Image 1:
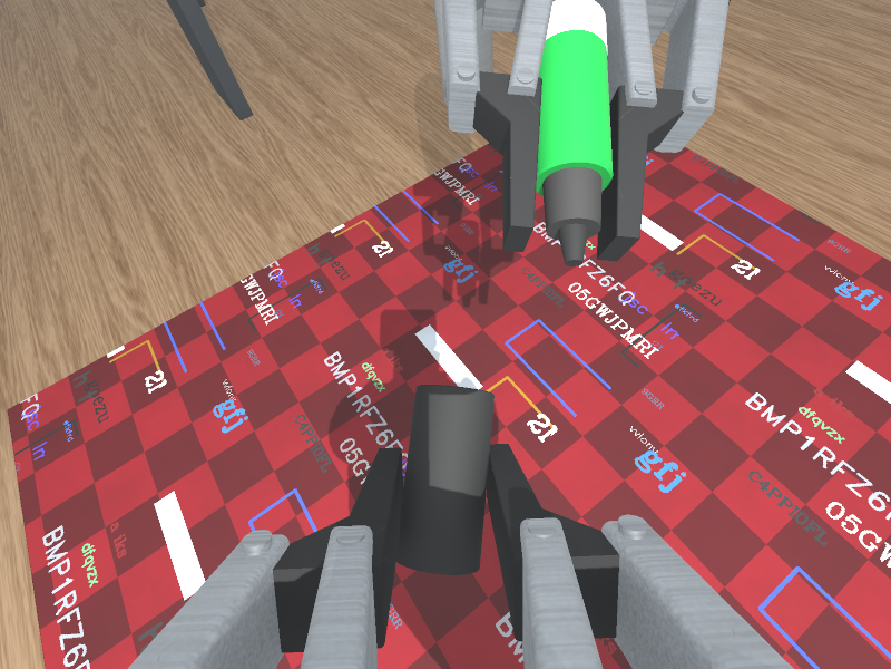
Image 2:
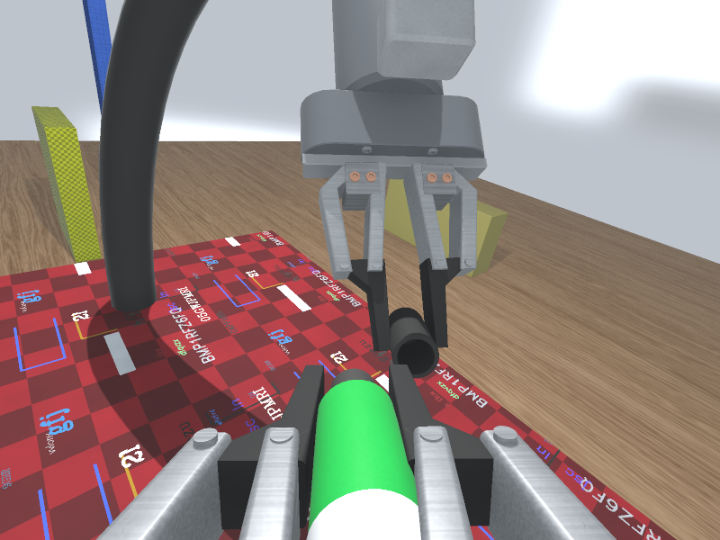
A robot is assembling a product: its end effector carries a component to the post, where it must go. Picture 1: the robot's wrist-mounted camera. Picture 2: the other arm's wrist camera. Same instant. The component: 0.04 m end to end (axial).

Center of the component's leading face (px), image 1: (455, 390)
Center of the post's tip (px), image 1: (573, 263)
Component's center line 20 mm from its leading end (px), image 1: (446, 473)
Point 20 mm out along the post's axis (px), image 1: (575, 341)
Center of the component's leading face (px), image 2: (415, 357)
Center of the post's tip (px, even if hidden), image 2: (351, 376)
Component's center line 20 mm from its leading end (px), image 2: (409, 339)
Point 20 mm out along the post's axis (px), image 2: (349, 351)
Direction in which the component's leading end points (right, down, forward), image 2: [0.01, 0.17, -0.99]
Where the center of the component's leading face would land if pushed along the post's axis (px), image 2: (436, 396)
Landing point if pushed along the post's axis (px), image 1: (459, 270)
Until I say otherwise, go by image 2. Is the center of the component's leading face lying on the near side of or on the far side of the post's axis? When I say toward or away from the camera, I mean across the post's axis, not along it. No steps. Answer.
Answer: Far side
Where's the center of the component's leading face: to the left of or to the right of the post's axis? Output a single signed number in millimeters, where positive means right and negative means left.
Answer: 24.4
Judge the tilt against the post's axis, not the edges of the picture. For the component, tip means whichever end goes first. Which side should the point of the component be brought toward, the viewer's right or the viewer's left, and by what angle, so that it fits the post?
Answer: The viewer's right, 4°
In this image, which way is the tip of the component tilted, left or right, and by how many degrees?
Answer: Left, 4 degrees
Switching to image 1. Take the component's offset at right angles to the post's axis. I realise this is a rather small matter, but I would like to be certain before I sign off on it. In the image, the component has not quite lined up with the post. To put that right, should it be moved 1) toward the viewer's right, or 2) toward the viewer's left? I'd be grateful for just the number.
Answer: 1
